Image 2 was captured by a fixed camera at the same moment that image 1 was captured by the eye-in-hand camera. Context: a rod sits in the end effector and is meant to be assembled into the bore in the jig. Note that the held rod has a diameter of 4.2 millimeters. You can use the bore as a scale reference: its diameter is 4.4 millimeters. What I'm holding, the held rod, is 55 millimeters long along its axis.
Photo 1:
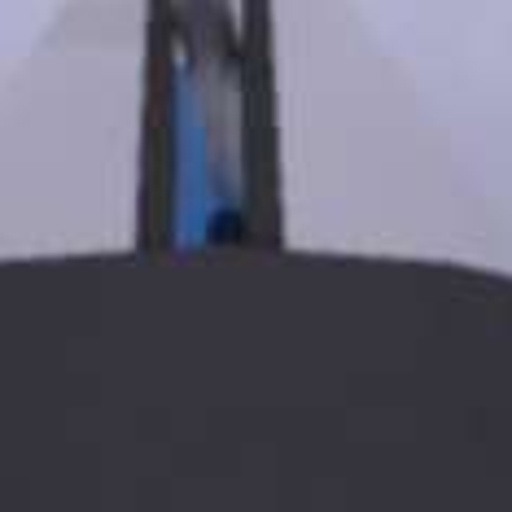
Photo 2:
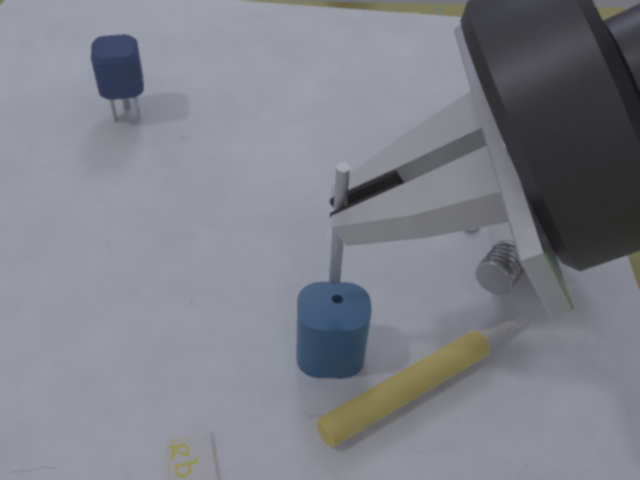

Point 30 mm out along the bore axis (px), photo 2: [342, 242]
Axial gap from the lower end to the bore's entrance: 10.4 mm
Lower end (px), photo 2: [334, 279]
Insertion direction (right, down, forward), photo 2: [-0.04, 0.70, 0.71]
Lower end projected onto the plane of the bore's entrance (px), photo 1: [232, 214]
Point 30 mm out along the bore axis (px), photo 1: [228, 130]
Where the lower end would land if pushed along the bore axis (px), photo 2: [333, 298]
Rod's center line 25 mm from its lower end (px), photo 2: [338, 233]
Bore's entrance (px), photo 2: [337, 299]
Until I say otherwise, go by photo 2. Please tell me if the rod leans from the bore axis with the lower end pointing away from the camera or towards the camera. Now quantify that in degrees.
3 degrees away
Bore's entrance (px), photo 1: [229, 233]
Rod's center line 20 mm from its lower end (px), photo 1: [220, 105]
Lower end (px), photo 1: [232, 181]
